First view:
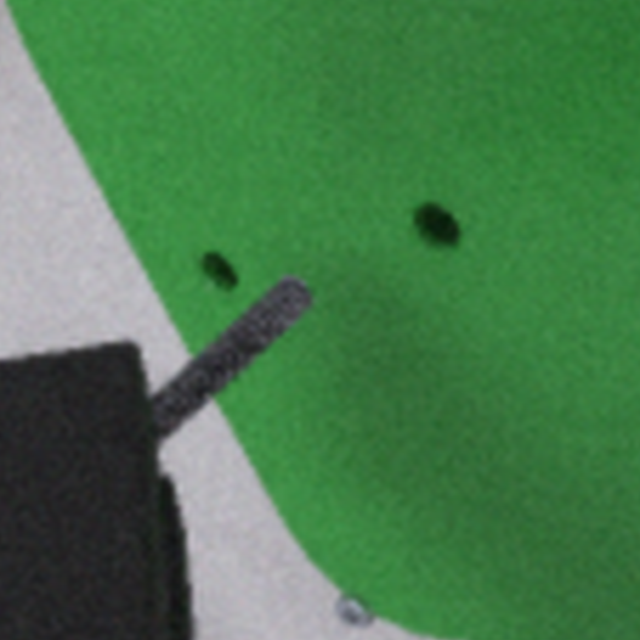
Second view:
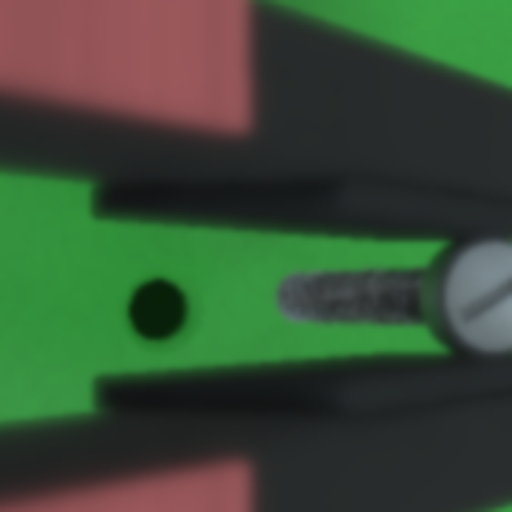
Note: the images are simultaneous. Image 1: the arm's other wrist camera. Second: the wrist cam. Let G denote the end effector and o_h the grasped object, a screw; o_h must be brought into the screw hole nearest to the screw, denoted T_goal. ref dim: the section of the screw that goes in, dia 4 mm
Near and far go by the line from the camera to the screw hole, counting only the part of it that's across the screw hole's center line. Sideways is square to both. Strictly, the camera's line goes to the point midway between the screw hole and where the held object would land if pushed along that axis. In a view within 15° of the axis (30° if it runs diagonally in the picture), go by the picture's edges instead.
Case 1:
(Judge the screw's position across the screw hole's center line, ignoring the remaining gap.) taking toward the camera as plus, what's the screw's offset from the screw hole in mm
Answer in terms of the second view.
-7 mm
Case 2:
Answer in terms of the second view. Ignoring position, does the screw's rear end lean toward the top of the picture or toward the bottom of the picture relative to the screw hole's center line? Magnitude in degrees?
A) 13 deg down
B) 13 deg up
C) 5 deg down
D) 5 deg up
D
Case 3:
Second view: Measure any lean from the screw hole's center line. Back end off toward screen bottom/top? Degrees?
Toward screen top, 5°
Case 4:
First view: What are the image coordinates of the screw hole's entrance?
[432, 231]
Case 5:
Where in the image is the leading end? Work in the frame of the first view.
[298, 290]
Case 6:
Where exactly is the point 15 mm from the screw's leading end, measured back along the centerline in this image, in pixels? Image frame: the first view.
[191, 389]
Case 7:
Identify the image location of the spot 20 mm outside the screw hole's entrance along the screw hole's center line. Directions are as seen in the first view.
[304, 348]
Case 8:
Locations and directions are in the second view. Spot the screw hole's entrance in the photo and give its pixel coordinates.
[162, 311]
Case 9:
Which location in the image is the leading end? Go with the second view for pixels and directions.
[297, 297]
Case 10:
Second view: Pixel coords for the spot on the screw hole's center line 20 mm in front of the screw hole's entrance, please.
[246, 335]
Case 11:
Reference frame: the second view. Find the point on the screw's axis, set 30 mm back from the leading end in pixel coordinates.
[476, 296]
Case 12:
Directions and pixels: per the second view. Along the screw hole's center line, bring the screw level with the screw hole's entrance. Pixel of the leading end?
[246, 285]
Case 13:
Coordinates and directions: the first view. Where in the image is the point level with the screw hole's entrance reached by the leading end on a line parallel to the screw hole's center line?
[369, 229]
